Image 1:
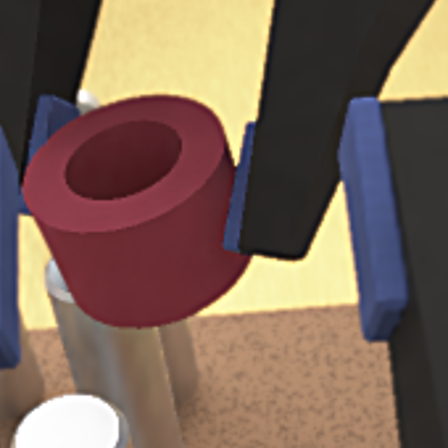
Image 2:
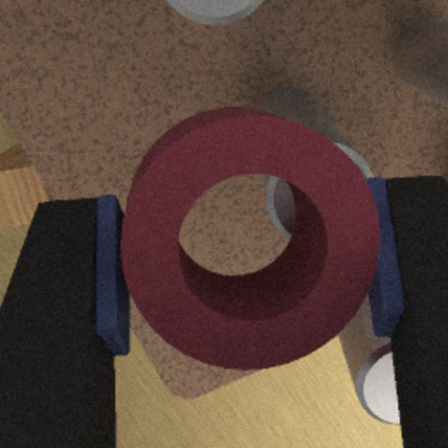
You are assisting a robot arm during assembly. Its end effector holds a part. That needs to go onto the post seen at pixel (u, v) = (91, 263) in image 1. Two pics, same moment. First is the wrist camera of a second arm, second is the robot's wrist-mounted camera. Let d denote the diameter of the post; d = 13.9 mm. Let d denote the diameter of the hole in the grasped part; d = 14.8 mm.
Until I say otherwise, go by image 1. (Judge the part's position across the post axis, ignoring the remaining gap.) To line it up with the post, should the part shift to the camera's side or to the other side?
the other side
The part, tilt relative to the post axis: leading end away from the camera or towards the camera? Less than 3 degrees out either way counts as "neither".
neither
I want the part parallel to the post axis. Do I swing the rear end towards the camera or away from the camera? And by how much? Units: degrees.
1 degree away
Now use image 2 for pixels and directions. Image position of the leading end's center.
(235, 216)
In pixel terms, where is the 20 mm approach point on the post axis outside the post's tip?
(346, 252)
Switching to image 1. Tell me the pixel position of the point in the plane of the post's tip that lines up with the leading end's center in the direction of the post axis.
(165, 274)
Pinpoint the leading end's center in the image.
(161, 256)
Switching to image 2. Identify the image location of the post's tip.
(322, 198)
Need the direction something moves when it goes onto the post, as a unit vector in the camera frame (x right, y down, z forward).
[-0.05, -0.38, 0.92]
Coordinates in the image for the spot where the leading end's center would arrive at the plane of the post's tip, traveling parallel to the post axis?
(235, 208)
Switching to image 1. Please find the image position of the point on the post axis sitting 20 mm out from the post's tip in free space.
(60, 143)
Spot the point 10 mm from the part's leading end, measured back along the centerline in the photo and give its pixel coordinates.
(139, 200)
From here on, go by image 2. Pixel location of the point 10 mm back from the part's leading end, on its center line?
(245, 234)
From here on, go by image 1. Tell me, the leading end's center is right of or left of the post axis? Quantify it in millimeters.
9 mm right
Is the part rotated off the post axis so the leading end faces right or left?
right
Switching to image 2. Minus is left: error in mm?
-11 mm
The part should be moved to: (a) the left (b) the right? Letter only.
b
